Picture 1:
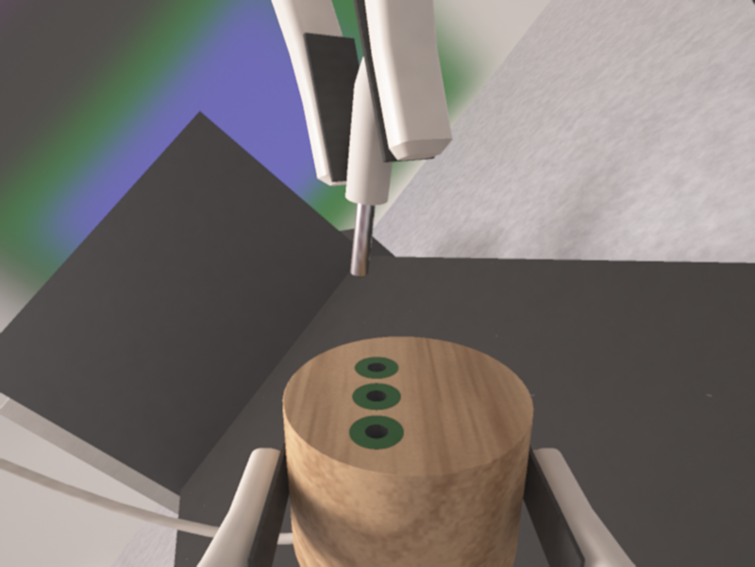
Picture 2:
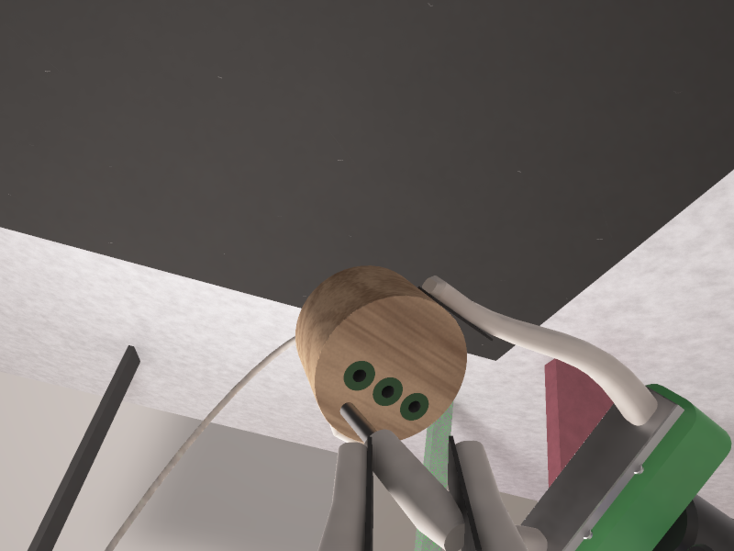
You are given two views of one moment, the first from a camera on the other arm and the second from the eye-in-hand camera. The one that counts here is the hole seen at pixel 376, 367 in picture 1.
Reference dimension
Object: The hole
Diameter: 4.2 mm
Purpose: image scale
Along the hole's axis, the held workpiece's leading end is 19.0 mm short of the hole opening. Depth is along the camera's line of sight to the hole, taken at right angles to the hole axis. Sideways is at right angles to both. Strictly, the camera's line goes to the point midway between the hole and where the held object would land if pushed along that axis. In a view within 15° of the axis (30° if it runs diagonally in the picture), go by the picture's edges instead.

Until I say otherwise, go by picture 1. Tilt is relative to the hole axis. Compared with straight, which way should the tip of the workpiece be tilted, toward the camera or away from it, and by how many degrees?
Toward the camera, 8°
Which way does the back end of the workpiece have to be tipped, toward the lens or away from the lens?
Away from the lens
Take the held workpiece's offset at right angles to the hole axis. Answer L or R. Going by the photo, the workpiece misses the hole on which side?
L
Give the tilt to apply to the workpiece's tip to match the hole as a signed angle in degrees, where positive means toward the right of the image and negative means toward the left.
+6°
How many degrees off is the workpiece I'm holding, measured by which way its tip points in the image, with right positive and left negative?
-6°
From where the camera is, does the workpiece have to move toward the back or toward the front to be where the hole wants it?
front
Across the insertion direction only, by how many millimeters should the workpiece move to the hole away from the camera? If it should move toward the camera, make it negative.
-9 mm
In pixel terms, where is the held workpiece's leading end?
(359, 274)
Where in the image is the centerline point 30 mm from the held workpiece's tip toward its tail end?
(372, 140)
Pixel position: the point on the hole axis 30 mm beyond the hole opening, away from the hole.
(376, 236)
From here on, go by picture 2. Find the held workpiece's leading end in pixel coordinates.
(346, 408)
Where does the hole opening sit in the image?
(359, 375)
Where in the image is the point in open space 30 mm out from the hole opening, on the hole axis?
(394, 433)
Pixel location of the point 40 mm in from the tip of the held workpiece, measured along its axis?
(435, 512)
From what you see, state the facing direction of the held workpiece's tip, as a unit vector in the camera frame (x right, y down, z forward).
[-0.46, -0.26, 0.85]
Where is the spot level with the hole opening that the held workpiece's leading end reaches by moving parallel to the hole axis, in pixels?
(329, 374)
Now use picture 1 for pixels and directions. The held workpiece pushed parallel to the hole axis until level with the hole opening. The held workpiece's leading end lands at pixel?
(360, 349)
